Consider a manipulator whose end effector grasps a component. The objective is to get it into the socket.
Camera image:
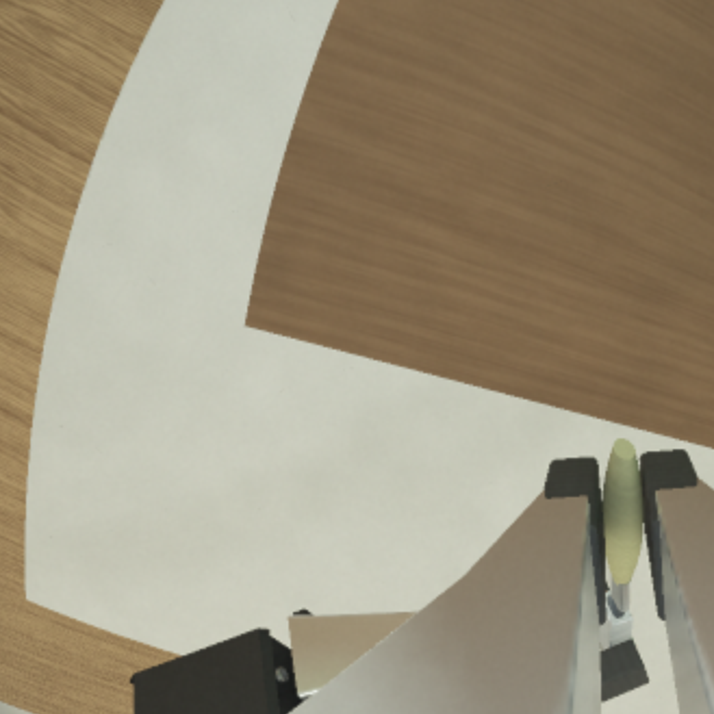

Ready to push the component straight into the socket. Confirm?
No. Swing the component's tail end 3° away from the camera, pivoting on its tip. Twist it 5° clockwise, as seen from its tail end. Shift the component 0.11 cm left and 0.07 cm away from the camera. Then guide it straight in.

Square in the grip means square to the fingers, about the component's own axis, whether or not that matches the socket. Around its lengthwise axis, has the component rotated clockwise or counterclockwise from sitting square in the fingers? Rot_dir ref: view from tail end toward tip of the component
Counterclockwise
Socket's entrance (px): (615, 606)
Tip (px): (620, 600)
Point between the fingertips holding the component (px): (621, 496)
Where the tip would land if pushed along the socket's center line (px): (619, 608)
